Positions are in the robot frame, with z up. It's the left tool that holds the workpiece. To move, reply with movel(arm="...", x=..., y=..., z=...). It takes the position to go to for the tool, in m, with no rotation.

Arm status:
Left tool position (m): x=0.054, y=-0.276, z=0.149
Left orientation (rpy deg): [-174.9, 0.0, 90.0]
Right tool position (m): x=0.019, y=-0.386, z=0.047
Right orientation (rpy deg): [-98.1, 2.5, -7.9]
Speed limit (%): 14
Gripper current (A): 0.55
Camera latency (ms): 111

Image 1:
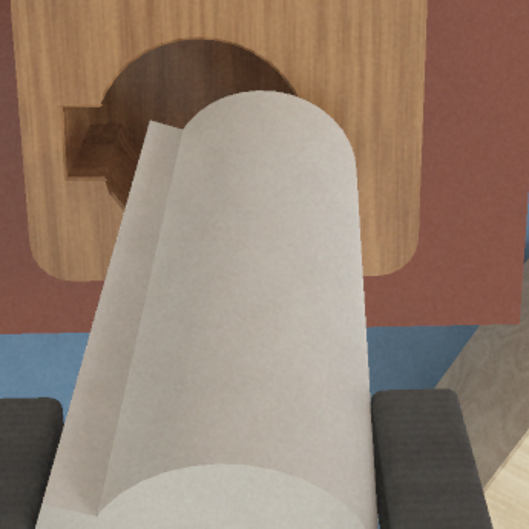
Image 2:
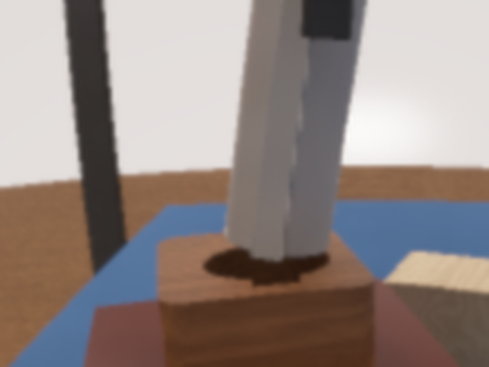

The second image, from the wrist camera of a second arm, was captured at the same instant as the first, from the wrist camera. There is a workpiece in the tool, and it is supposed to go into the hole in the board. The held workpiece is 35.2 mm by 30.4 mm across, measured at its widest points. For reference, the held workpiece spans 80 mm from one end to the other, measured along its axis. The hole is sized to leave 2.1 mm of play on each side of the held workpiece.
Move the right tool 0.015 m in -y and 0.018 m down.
movel(arm="right", x=0.019, y=-0.401, z=0.029)
